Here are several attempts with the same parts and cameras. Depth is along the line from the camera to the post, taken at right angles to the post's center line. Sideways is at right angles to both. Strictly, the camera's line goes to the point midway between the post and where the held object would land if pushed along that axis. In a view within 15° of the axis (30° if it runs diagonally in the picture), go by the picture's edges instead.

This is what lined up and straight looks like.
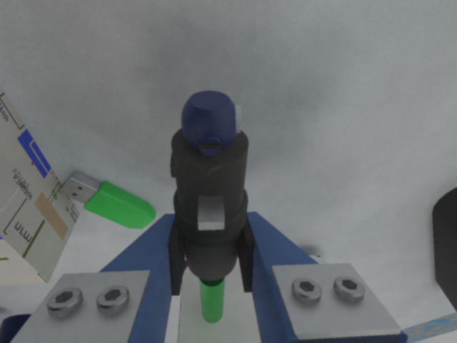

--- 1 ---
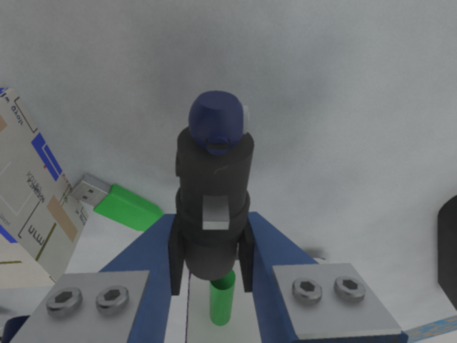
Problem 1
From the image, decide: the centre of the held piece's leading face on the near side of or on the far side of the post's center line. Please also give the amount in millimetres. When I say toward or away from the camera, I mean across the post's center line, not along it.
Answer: 0.5 mm to the far side
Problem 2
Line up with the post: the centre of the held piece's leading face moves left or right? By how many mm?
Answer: 4.9 mm right
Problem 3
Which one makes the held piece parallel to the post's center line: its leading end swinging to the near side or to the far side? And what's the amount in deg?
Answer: 0 degrees
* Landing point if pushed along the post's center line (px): [210, 275]
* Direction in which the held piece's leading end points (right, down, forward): [-0.07, 0.75, 0.66]
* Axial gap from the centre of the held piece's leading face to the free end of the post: 14.4 mm

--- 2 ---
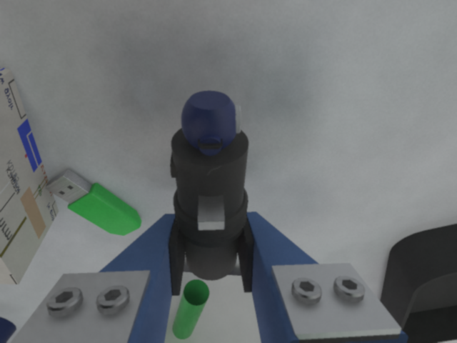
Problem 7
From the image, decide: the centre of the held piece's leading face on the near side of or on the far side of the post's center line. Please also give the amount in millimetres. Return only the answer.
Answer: 4.1 mm to the far side
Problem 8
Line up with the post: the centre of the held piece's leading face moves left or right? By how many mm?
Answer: 0.5 mm left
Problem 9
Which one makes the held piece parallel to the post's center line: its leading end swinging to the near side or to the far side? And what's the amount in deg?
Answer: 5 degrees to the near side
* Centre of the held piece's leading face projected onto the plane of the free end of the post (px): [201, 283]
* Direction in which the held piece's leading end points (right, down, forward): [-0.04, 0.74, 0.67]
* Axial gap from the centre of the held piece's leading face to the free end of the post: 20.7 mm

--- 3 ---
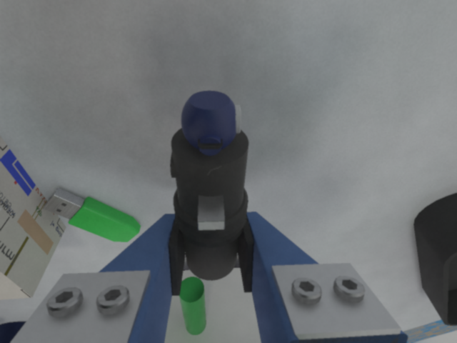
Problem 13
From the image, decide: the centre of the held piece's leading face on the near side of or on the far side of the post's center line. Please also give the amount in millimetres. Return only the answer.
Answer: 1.7 mm to the far side
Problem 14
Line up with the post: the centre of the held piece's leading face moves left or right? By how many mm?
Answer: 8.6 mm left
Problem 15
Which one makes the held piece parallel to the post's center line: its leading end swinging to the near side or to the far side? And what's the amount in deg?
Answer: 0 degrees
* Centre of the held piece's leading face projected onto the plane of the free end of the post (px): [212, 282]
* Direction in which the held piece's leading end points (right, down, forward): [-0.04, 0.74, 0.67]
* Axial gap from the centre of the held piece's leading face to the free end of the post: 20.4 mm

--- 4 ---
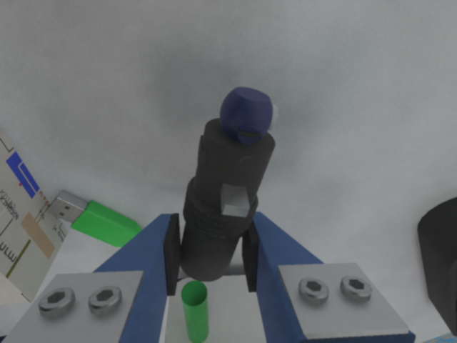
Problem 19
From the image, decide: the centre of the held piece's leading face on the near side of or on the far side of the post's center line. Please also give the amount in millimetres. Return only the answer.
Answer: 1.6 mm to the far side
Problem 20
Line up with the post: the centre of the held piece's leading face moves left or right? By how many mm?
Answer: 4.7 mm left
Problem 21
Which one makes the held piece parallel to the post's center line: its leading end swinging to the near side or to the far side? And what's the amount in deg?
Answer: 1 degree to the far side
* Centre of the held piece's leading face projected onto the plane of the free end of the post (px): [205, 287]
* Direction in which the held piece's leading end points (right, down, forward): [-0.23, 0.79, 0.56]
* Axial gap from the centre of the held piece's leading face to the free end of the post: 20.4 mm

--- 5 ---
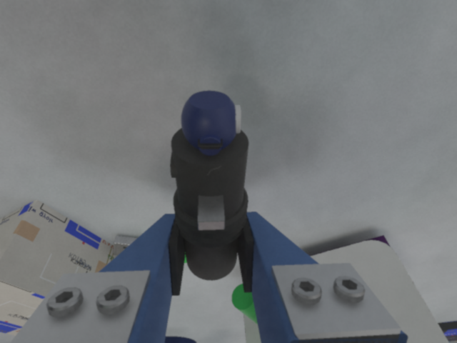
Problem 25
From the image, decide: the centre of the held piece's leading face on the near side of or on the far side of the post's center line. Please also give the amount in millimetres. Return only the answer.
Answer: 3.3 mm to the far side
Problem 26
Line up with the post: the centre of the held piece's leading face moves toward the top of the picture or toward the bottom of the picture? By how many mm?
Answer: 3.1 mm down
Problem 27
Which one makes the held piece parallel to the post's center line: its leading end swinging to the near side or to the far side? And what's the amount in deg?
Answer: 18 degrees to the near side
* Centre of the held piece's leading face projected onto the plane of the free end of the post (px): [242, 285]
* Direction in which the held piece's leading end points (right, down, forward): [-0.04, 0.74, 0.67]
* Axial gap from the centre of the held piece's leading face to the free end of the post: 28.1 mm

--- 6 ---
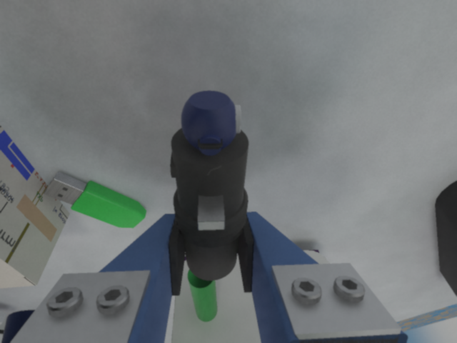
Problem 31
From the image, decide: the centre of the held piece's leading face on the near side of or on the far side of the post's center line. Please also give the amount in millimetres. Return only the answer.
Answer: 1.3 mm to the far side
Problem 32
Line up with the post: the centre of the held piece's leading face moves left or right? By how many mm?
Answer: 4.7 mm left
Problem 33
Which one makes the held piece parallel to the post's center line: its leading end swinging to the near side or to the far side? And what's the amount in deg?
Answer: 2 degrees to the far side
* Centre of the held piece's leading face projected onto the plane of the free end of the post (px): [212, 269]
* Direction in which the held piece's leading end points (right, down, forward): [-0.04, 0.74, 0.67]
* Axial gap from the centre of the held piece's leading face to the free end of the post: 10.2 mm

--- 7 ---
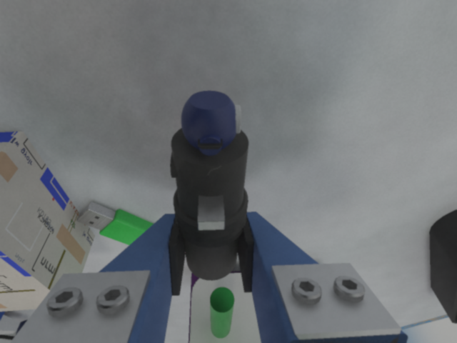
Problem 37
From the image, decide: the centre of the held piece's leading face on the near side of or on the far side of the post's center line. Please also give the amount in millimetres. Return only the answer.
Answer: 4.8 mm to the far side
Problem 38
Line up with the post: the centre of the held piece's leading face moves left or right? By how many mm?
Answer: 4.4 mm right
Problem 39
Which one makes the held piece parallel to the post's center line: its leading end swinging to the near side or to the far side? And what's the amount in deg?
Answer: 2 degrees to the far side
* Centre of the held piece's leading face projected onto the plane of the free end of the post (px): [212, 287]
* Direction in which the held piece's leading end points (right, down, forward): [-0.04, 0.74, 0.67]
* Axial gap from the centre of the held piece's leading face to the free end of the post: 28.3 mm
